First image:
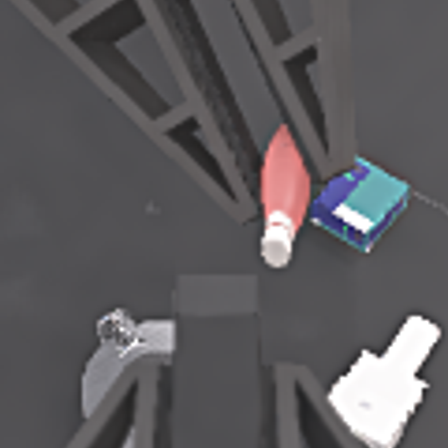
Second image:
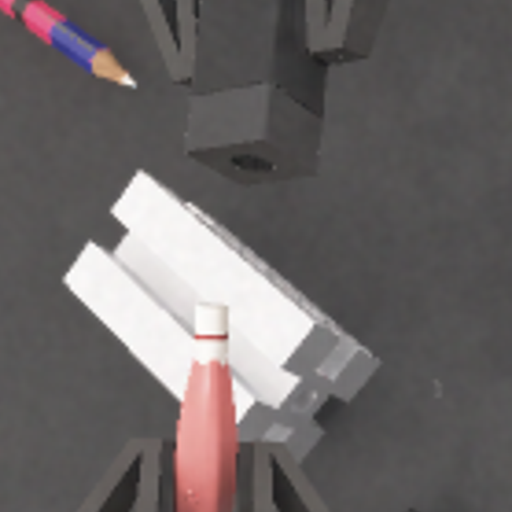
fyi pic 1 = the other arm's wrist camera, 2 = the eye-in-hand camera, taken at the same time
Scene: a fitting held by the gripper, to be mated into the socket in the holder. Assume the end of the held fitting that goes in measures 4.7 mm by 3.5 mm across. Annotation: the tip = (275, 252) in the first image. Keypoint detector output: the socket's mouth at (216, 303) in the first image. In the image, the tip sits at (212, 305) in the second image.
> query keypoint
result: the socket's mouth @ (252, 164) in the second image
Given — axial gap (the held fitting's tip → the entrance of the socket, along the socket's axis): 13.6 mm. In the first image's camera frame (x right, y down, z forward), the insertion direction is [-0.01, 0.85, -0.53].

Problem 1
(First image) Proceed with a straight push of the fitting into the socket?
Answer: No. Tilt the fitting's rear end 6.5° left and 15.8° toward the camera, pivoting on its tip. Roll it 14.2° counterclockwise, as seen from its rear end. Shift the fitting 8 mm left and 7 mm toward the camera. Then slide it straight in.
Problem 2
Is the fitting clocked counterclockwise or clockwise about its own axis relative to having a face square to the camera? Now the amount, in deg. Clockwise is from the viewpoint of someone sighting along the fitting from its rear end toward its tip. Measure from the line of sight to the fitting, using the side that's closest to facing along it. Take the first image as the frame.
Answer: Unclear from this view: probably between 35.0° clockwise and 3.0° counterclockwise. A closer look or another angle would help.
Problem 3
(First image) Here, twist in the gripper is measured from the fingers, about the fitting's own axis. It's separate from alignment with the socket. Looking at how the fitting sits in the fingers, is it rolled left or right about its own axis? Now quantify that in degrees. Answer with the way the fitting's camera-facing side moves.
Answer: Can't tell exactly from this view: somewhere between 16.0° right and 48.0° right. I'd look again from closer, or from another side.
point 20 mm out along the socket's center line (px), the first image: (217, 184)
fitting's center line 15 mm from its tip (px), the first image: (284, 194)
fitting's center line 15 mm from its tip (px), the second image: (207, 432)
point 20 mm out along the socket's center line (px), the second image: (234, 348)
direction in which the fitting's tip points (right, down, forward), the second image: [0.03, -0.97, -0.26]
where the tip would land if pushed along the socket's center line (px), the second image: (223, 190)
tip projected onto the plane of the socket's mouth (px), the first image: (278, 334)
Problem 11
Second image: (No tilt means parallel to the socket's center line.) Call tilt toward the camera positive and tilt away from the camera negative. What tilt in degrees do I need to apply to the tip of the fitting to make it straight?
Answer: -16.8°
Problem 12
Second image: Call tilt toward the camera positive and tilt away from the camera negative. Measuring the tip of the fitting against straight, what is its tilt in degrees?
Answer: +16.8°
